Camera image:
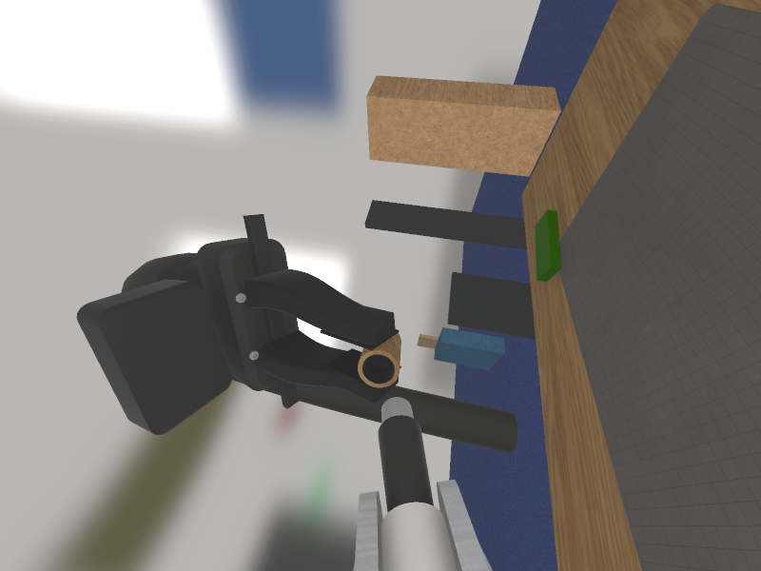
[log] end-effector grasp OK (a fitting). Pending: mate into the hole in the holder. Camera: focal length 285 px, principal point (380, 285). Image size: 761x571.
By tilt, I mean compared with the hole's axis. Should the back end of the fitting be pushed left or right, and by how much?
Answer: Left, 8°

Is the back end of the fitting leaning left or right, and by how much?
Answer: Right, 8°

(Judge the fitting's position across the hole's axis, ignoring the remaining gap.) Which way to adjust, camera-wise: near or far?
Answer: Near.

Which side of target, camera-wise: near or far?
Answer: Far.

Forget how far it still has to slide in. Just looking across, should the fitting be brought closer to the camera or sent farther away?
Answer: closer

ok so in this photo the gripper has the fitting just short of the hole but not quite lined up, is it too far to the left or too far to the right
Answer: too far to the right

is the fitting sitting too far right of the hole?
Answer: yes

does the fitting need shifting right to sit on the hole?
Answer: no
